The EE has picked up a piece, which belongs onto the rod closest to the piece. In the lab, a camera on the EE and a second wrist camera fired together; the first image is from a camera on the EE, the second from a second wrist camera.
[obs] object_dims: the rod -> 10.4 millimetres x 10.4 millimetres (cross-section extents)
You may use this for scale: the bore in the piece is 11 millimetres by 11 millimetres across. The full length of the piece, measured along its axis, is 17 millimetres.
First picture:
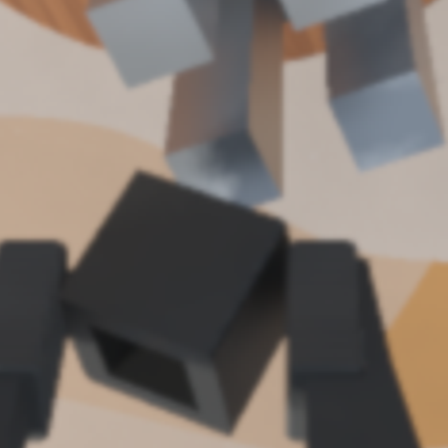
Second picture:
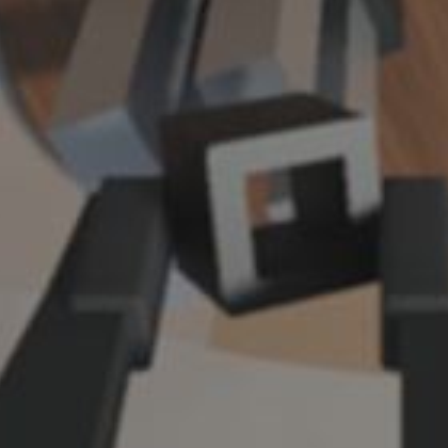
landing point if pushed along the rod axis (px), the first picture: [225, 168]
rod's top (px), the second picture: [253, 102]
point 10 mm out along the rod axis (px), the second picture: [247, 151]
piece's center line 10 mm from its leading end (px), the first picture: [177, 313]
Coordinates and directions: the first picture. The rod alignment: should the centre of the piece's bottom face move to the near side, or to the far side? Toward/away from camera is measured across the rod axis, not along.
far side
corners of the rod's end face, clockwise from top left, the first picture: [163, 156], [247, 127], [282, 198], [200, 225]
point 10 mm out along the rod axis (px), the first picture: [220, 228]
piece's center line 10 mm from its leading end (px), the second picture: [275, 201]
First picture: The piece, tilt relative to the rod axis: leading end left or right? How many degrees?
23.6 degrees right
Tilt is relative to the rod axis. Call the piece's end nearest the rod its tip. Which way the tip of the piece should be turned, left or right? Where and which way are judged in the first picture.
It should be turned to the left.
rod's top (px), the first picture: [223, 177]
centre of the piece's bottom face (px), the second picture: [242, 180]
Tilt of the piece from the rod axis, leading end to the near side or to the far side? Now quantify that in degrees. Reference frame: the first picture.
24.6 degrees to the near side
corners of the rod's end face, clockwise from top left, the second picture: [194, 81], [275, 53], [311, 122], [232, 149]
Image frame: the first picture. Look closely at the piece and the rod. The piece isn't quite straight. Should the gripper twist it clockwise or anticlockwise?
anticlockwise
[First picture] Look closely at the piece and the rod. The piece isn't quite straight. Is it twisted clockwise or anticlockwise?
clockwise
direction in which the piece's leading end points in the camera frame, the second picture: [-0.43, -0.18, 0.88]
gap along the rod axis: 1.4 cm
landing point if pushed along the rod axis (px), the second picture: [251, 111]
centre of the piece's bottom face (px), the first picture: [221, 239]
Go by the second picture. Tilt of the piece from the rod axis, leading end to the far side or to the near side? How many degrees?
26.5 degrees to the far side
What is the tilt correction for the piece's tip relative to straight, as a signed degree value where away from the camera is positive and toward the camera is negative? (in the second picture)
-26.5°
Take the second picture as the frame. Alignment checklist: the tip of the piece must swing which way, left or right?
right
